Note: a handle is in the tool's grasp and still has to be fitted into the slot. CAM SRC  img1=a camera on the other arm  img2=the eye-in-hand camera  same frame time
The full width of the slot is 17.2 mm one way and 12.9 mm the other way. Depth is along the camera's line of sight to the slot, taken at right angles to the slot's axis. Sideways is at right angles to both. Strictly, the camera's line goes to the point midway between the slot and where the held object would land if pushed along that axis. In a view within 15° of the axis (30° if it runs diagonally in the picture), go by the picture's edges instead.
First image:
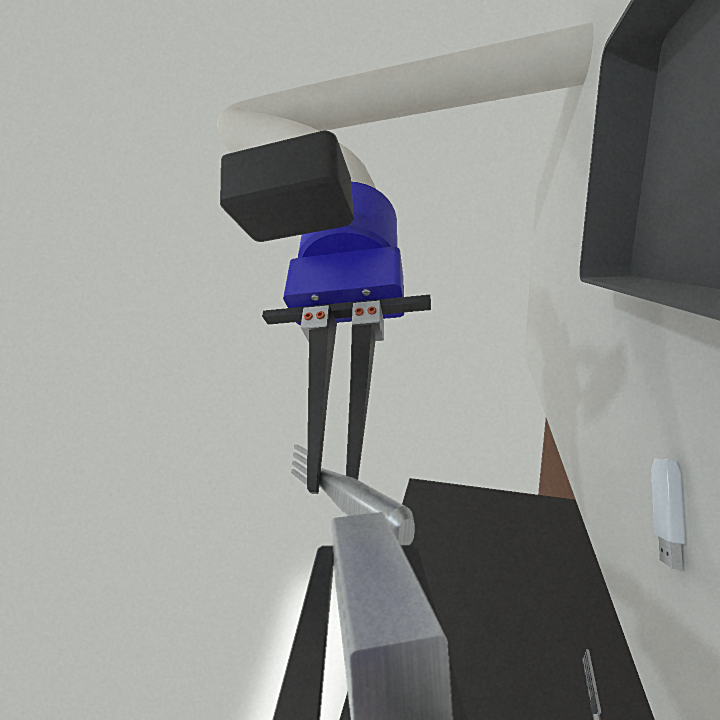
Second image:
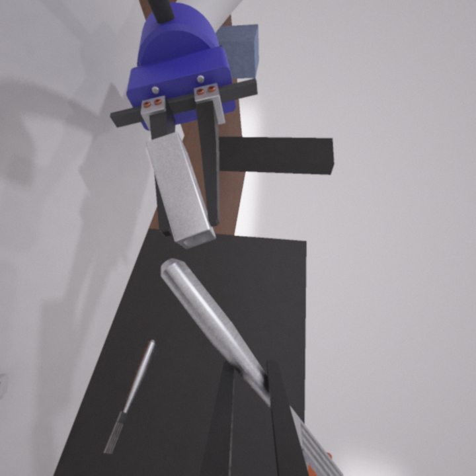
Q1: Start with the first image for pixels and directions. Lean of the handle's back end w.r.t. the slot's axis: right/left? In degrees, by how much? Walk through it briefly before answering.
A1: Leading end at (406, 532)
50 mm back along its center line: (344, 491)
If it were straight, that would be at (379, 486)
The difference has a component of 34.9 px left
At about 2.09 px/mm, that's 34.9 / 2.09 = 16.7 mm
Its back end leans asin(16.7 / 50) = 20° that way, so its leading end points right
Answer: left, 20°
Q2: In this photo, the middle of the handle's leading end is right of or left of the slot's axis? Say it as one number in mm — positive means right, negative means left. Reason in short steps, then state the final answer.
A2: Leading end at (406, 532), slot at (360, 547)
Gap along the axis ≈ 6.3 mm
Pushed straight in, it lands at (411, 541)
Its miss has a component of 50.0 px right
Scale that way ≈ 3.03 px/mm
Offset = 50.0 / 3.03 = 16.5 mm
Answer: 16.5
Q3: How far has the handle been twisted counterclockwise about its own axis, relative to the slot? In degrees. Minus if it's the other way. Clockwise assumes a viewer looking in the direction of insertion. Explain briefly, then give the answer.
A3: Across its leading end, its midline runs from (405, 546) to (407, 519)
Matched to the slot, that would run from (407, 545) to (405, 519)
So it's rolled about 10° counterclockwise
Answer: 10
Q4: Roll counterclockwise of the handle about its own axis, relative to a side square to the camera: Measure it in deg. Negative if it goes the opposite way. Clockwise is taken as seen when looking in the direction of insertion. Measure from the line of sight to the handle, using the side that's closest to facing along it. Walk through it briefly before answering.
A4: Across its leading end, its midline runs from (405, 546) to (407, 519)
Square to the camera, that would run from (400, 545) to (412, 520)
So it's rolled about 30° clockwise
Answer: -30
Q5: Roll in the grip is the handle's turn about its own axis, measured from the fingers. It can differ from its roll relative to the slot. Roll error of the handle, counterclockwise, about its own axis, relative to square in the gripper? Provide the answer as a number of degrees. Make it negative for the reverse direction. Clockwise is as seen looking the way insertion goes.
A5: 11
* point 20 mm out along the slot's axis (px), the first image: (352, 521)
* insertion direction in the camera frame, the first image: [0.14, -0.01, -0.99]
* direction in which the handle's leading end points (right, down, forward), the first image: [0.48, -0.03, -0.88]
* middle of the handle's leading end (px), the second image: (168, 263)
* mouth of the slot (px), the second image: (197, 240)
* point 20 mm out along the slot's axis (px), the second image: (209, 277)
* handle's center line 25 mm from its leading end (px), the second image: (198, 301)
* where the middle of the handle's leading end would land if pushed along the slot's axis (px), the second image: (165, 251)
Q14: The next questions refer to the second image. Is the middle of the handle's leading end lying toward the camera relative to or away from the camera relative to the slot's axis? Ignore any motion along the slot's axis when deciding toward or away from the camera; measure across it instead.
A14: away
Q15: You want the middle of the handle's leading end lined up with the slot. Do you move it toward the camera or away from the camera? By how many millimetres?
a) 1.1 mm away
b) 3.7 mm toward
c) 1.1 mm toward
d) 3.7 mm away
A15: b
